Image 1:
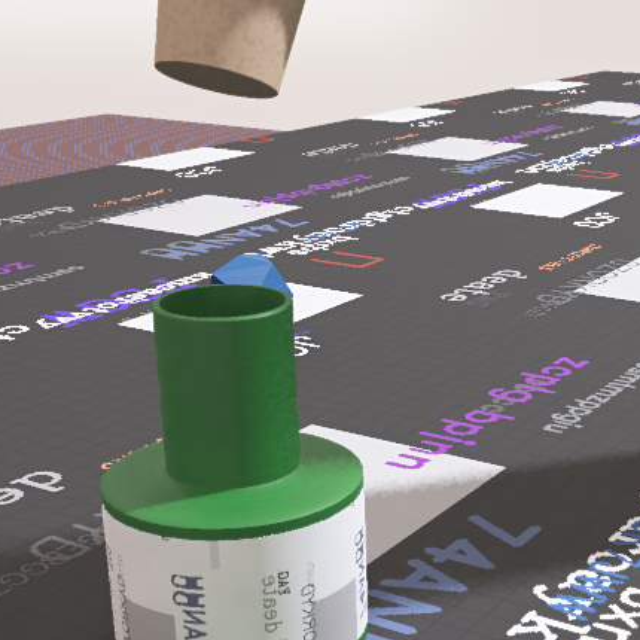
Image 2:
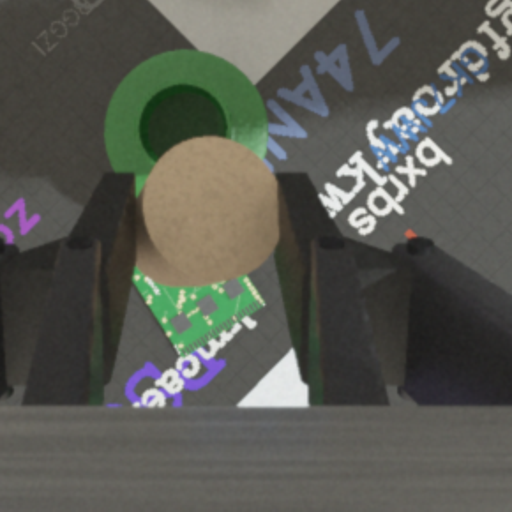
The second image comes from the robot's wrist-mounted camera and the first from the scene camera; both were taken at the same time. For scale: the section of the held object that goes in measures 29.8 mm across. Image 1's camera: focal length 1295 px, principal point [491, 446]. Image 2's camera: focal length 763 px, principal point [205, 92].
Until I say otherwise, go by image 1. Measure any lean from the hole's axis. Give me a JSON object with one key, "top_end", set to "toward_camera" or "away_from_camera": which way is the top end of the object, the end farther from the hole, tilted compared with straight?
{"top_end": "away_from_camera"}

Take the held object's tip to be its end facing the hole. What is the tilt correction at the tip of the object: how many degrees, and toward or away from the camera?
17° away from the camera

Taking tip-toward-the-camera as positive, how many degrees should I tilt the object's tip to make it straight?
-17 degrees

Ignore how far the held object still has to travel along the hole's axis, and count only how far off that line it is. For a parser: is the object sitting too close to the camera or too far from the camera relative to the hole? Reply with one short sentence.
It is too close to the camera.

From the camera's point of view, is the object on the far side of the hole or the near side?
The near side

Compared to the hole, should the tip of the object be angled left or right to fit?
Right.

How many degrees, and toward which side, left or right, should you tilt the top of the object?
13 degrees, left

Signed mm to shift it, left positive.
1.7 mm

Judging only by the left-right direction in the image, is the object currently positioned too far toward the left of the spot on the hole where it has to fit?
No

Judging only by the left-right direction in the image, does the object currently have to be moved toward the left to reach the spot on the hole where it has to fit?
Yes
